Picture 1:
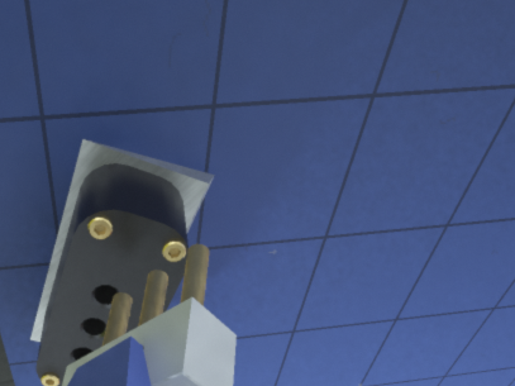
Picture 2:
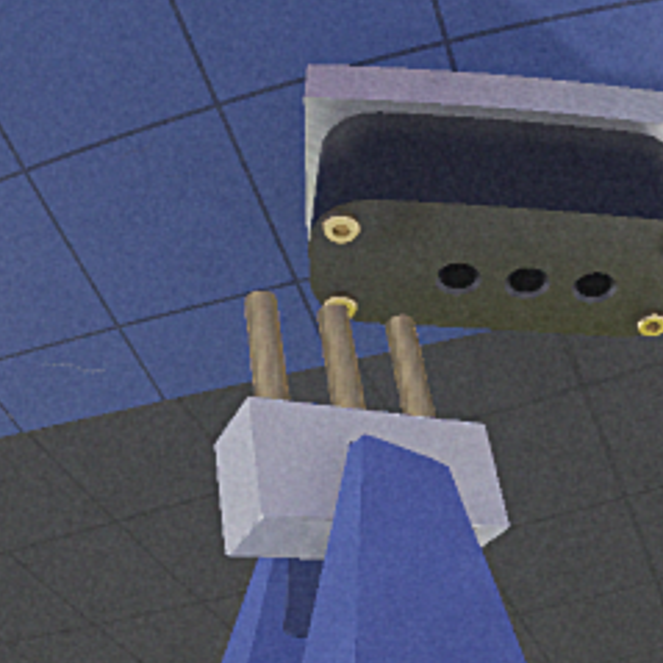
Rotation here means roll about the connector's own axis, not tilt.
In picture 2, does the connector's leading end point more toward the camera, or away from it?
Away
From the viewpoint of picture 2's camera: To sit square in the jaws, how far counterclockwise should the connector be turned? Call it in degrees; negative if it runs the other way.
-6
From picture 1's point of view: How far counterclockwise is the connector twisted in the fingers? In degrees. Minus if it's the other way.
6
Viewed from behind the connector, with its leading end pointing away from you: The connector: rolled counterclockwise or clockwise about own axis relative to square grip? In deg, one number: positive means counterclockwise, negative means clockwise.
6
